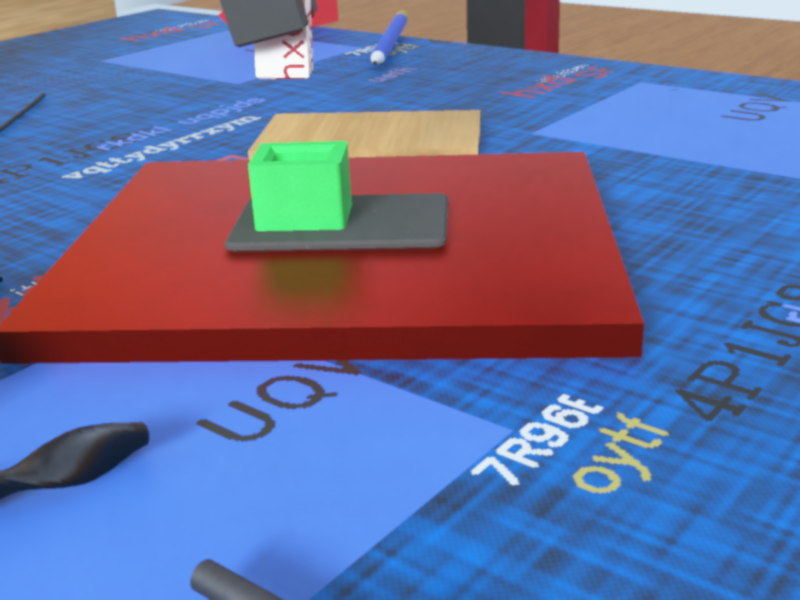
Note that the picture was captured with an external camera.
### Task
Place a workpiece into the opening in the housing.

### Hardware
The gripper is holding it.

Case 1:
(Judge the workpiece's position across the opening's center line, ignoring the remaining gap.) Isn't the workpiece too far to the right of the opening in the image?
No
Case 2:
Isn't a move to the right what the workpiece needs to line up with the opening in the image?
Yes
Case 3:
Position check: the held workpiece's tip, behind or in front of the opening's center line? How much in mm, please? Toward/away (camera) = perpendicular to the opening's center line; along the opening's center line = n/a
2.5 mm in front
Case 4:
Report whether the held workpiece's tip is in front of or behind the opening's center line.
in front
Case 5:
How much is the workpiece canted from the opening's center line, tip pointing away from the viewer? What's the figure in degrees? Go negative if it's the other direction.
-0.6
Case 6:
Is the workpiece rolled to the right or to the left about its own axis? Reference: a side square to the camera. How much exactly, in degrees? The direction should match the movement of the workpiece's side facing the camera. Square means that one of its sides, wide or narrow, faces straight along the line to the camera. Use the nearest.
9.8° left
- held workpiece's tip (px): (285, 75)
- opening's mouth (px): (299, 152)
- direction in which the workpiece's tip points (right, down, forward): [0.01, 0.91, 0.42]
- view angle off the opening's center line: 73.0°
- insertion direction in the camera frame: [0.04, 0.90, 0.43]
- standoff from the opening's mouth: 25.1 mm
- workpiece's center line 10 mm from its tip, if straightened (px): (282, 41)
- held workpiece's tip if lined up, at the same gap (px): (292, 73)
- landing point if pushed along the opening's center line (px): (292, 155)
